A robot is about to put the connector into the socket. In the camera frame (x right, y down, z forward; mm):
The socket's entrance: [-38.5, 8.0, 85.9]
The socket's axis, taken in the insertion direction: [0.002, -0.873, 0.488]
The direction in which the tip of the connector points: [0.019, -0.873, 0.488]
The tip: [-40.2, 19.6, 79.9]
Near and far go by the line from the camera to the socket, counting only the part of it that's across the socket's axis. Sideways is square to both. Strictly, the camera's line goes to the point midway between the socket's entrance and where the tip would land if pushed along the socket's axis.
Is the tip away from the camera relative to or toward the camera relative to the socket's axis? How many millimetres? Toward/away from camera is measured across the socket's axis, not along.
away, 1.1 mm
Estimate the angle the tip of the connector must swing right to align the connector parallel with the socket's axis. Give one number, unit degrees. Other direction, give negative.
-1
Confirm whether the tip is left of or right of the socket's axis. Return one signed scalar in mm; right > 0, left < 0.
-1.3
